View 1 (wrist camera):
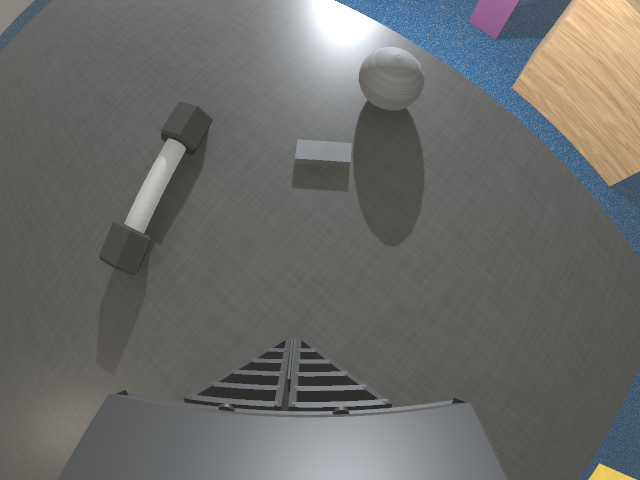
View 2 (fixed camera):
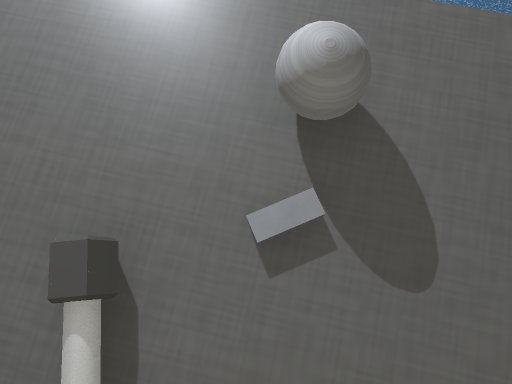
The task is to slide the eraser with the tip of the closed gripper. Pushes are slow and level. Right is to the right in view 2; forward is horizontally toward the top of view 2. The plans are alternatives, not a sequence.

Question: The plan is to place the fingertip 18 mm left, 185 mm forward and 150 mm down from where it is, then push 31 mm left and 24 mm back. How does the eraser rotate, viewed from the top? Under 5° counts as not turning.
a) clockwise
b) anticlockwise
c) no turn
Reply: a

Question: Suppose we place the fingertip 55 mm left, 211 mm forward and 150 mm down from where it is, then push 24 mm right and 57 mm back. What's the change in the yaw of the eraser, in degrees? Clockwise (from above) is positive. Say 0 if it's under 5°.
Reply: 58

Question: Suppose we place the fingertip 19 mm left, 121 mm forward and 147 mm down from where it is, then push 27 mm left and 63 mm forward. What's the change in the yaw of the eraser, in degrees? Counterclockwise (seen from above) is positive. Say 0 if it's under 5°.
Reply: 43

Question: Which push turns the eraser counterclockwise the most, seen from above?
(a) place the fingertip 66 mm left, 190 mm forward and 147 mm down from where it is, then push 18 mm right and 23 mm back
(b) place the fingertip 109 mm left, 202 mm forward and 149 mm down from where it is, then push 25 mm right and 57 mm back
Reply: (b)

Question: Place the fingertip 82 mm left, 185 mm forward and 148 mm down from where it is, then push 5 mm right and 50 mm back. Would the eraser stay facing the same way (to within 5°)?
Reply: No

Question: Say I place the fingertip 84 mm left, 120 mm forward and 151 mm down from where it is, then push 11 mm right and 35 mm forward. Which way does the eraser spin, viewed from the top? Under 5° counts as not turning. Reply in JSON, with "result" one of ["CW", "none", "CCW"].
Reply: {"result": "CW"}

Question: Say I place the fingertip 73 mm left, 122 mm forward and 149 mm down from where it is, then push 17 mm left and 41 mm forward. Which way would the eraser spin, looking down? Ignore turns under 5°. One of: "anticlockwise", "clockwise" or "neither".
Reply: clockwise
